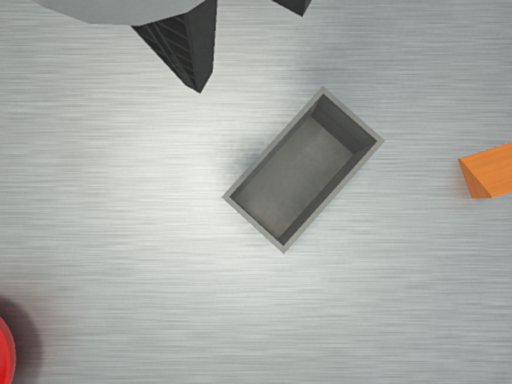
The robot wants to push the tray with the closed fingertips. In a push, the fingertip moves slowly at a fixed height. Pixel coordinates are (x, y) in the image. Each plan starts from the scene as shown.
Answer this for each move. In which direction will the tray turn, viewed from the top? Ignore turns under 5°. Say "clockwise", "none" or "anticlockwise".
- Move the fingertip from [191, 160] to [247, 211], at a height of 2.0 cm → anticlockwise
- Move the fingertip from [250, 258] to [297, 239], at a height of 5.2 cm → anticlockwise
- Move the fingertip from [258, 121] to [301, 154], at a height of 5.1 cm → clockwise
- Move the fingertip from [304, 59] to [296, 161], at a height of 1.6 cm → clockwise
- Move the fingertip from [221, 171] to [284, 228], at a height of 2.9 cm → anticlockwise
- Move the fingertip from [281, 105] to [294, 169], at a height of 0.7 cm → clockwise
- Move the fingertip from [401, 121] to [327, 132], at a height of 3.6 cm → anticlockwise
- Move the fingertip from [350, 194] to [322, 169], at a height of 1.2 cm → anticlockwise
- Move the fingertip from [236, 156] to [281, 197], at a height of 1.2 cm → anticlockwise
